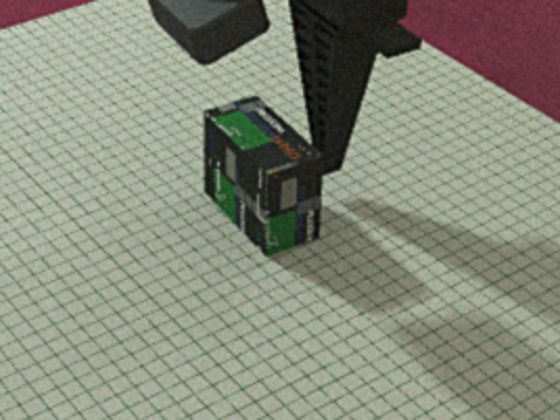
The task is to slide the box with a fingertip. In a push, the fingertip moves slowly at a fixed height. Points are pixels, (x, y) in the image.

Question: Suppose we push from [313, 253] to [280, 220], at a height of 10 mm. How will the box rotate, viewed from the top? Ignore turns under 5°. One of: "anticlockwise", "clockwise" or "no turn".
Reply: no turn
